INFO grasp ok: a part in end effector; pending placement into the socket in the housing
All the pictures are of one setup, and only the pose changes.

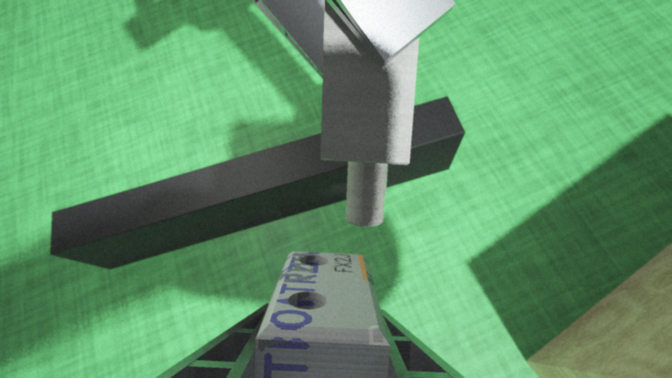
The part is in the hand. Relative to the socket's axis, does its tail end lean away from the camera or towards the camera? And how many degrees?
towards, 3°

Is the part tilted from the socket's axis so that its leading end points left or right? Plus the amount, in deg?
right, 1°

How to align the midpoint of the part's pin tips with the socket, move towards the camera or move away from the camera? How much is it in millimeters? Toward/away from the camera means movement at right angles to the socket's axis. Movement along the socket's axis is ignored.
towards, 0.7 mm

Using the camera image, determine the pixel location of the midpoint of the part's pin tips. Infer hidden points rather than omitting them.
[368, 207]

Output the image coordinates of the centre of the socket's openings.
[311, 277]

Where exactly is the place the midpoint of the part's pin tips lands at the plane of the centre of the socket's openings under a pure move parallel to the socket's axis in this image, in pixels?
[363, 279]

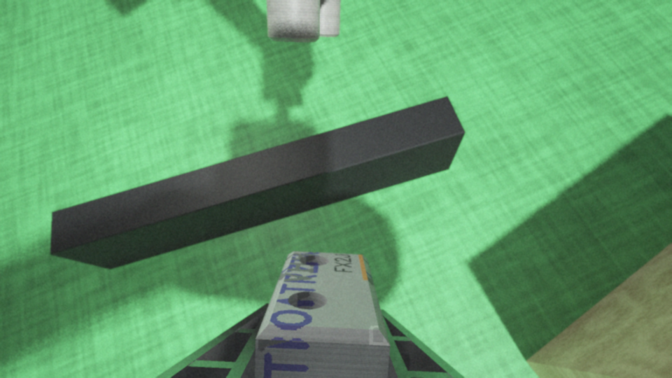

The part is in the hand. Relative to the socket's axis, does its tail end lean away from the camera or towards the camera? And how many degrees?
towards, 16°

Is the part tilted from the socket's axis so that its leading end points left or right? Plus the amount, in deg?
right, 2°

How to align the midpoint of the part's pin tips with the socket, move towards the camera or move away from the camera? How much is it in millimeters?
away, 18.3 mm

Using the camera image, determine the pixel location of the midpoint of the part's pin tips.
[310, 38]

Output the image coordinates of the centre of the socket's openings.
[311, 277]

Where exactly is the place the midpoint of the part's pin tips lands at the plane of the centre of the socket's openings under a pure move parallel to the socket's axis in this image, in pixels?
[298, 308]

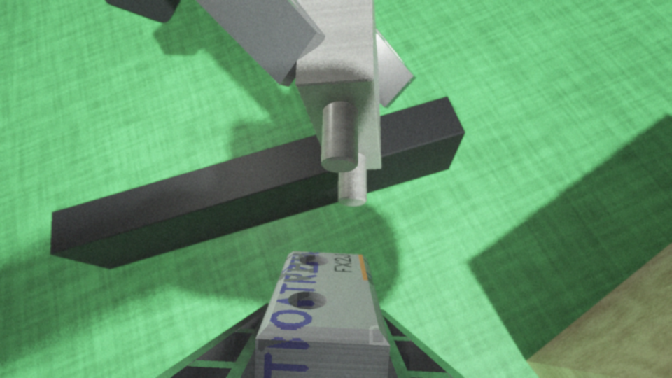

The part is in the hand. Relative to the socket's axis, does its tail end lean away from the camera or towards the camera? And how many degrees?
away, 28°

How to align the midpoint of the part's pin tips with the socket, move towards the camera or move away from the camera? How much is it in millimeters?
towards, 0.3 mm

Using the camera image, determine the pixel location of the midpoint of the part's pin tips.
[346, 186]

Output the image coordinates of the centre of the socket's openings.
[311, 277]

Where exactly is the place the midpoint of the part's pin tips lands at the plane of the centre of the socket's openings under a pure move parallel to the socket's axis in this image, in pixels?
[341, 278]

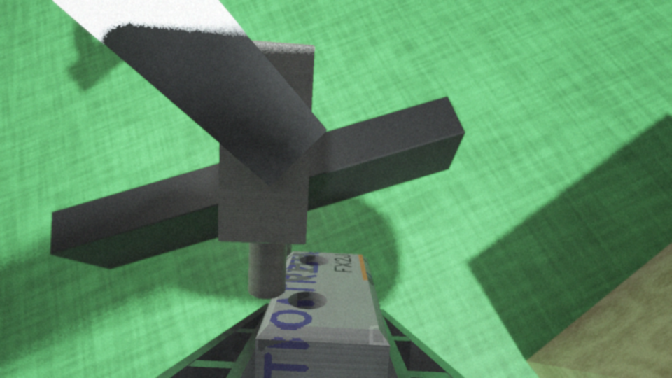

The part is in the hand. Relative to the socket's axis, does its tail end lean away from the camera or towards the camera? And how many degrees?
0°

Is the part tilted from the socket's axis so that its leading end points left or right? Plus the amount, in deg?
0°

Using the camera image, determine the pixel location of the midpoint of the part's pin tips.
[272, 270]

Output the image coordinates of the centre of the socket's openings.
[311, 277]

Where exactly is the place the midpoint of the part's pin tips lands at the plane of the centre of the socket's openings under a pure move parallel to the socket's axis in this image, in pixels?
[272, 276]

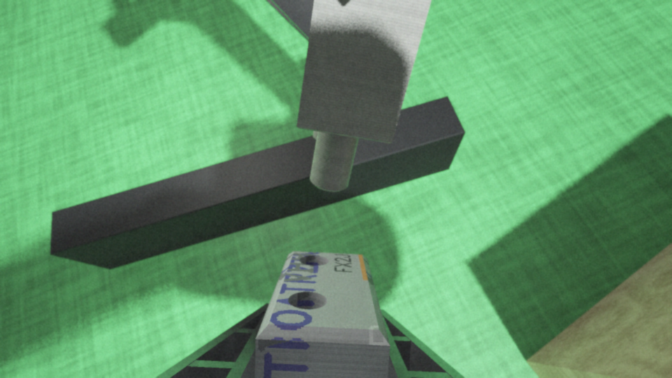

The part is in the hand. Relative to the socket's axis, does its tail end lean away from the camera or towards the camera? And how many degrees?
towards, 19°

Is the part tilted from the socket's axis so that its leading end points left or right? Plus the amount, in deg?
left, 7°

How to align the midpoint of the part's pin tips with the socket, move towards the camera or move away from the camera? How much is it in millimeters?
away, 2.4 mm

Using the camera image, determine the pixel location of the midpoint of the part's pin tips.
[327, 158]

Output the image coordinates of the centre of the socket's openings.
[311, 277]

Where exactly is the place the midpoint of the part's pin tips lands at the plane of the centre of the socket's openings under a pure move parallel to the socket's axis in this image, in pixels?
[321, 281]

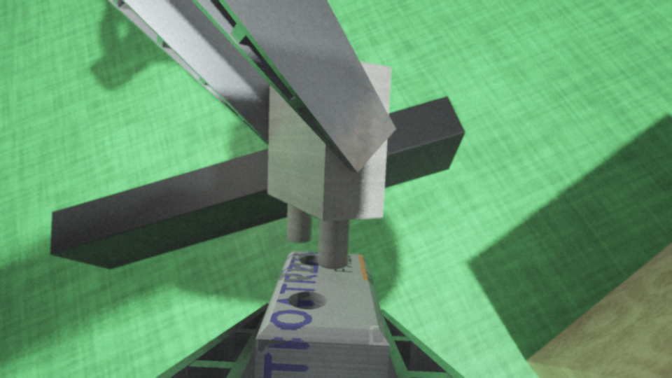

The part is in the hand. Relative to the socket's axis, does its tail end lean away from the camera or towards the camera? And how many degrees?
away, 2°

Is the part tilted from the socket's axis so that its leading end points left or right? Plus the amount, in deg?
right, 1°

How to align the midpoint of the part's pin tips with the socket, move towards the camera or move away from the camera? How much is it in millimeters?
towards, 15.8 mm

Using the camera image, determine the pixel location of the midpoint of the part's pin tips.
[314, 251]

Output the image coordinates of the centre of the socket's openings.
[311, 277]

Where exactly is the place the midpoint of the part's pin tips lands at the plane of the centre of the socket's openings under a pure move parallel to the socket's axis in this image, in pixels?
[313, 258]

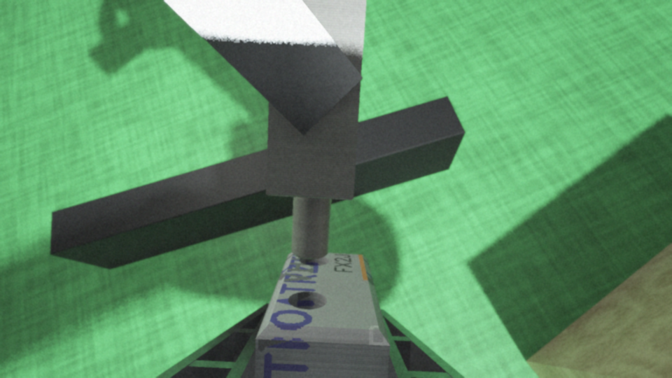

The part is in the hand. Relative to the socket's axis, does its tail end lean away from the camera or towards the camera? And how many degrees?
0°

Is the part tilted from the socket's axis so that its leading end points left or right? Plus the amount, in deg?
0°

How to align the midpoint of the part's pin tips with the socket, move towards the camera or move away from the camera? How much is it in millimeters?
0.0 mm

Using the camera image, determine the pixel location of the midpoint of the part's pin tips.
[313, 237]

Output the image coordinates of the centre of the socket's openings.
[311, 277]

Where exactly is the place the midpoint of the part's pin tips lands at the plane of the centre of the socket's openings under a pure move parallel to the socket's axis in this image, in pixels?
[311, 277]

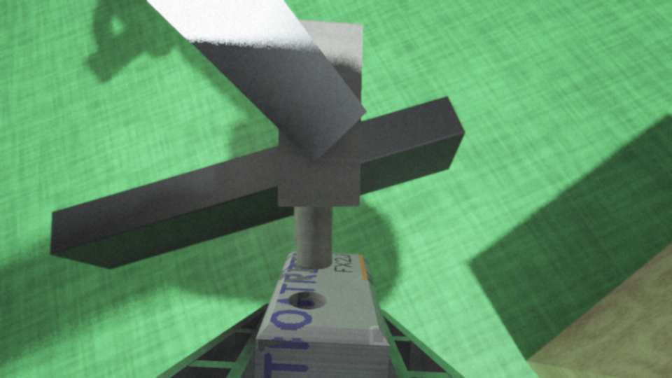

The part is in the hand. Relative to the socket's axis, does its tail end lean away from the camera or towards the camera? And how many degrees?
away, 7°

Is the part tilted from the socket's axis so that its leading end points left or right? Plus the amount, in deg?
right, 2°

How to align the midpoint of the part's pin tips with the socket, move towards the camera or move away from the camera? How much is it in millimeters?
towards, 2.2 mm

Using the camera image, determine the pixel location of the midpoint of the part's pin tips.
[310, 253]

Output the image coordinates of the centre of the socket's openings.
[311, 277]

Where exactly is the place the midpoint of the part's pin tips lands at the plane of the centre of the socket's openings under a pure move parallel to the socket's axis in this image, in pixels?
[309, 274]
